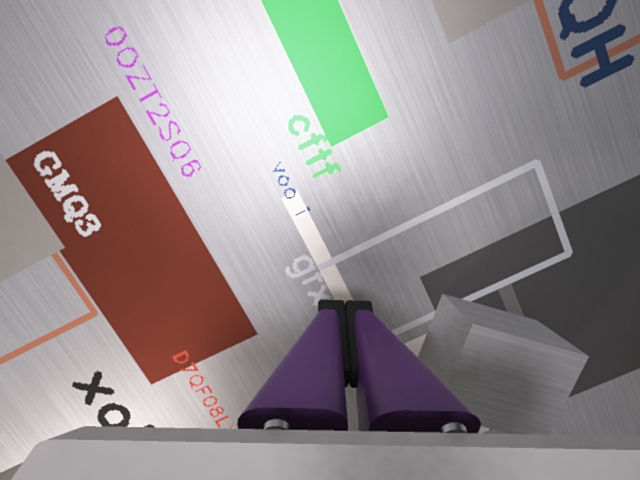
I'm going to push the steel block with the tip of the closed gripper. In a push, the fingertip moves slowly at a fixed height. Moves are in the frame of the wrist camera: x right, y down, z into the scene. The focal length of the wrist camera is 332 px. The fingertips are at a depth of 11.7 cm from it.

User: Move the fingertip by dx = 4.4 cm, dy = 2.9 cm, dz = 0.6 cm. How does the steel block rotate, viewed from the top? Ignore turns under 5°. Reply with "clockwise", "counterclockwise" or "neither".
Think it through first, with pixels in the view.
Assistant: The push goes from [344, 308] to [460, 382].
In the view, it goes mostly right.
The center of mass is at [490, 363]. Projected to the push's height, it's at [497, 371].
The push's line passes below the center of mass.
Pushing right, below the center of mass, turns it counterclockwise.
Answer: counterclockwise
